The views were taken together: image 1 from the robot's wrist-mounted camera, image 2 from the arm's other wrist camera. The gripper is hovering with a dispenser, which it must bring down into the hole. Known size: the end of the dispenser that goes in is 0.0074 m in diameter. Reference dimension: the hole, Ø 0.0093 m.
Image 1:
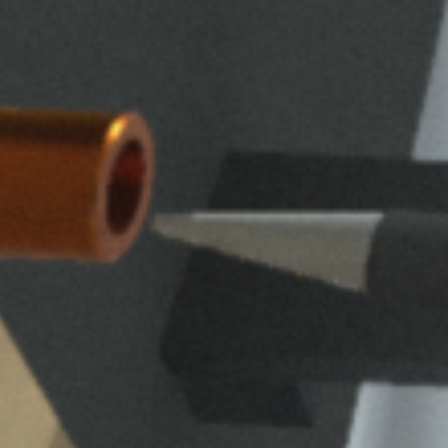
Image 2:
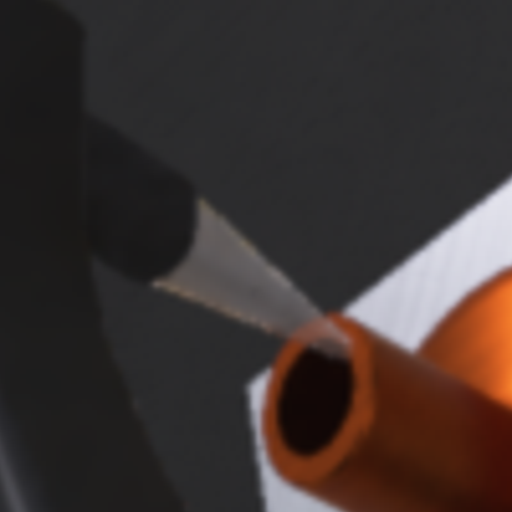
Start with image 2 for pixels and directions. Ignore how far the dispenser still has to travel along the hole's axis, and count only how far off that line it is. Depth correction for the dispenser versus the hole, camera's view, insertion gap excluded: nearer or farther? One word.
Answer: farther
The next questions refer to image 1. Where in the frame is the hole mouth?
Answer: [126, 186]
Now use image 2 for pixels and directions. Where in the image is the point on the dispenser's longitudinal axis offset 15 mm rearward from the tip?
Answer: [224, 271]
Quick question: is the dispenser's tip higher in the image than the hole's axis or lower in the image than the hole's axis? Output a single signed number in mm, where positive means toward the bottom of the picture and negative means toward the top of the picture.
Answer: -4.2
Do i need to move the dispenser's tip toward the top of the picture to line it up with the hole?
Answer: No
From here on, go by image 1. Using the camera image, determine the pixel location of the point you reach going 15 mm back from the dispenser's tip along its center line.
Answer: [304, 243]
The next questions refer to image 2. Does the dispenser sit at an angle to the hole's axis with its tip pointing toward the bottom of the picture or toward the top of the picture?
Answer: Down
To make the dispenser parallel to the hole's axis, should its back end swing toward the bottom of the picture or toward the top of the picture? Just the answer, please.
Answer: Down
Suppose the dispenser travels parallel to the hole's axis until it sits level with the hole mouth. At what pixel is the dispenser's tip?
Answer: [361, 359]
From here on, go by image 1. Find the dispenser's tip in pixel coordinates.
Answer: [155, 222]
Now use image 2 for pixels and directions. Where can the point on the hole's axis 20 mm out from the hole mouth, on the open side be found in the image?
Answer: [133, 297]
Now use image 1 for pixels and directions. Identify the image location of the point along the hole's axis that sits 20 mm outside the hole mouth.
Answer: [330, 196]
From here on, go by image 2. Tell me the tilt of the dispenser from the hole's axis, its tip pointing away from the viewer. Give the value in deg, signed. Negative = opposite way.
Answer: +5
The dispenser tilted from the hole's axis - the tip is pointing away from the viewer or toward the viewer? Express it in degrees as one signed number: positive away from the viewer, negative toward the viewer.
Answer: +5
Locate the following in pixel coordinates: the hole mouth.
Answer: [315, 396]
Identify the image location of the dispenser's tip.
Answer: [346, 350]
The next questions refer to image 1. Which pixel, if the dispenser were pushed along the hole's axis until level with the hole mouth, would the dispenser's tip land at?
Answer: [138, 221]
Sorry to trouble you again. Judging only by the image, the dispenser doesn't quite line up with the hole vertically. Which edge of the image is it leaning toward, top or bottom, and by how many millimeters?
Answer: Bottom, 3.2 mm
